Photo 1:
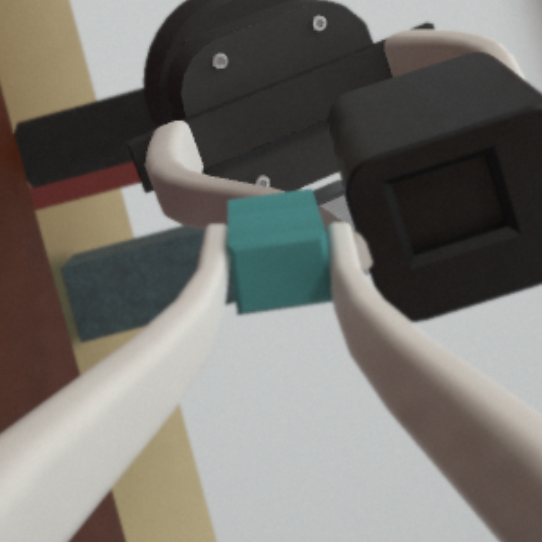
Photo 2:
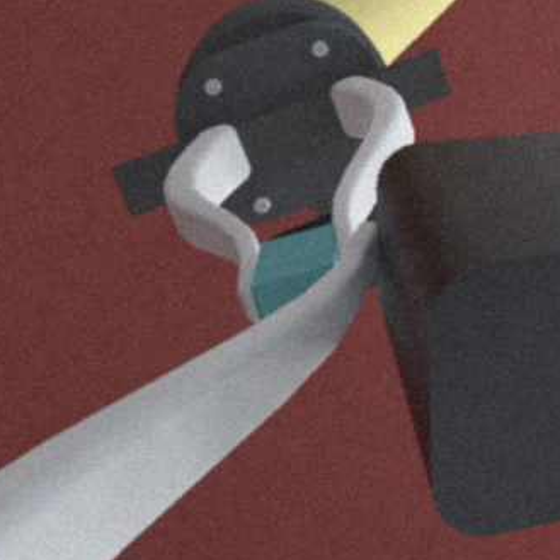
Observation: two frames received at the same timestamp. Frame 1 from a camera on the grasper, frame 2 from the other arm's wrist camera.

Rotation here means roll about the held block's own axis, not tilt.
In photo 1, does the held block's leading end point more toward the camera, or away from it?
away
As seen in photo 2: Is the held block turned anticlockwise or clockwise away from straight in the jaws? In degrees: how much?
clockwise, 7 degrees
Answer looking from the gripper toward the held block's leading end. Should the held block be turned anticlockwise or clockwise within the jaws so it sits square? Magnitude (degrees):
clockwise, 7 degrees
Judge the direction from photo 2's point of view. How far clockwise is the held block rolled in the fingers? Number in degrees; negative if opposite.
7
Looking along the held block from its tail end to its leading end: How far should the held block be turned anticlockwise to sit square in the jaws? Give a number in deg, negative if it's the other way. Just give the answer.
-7
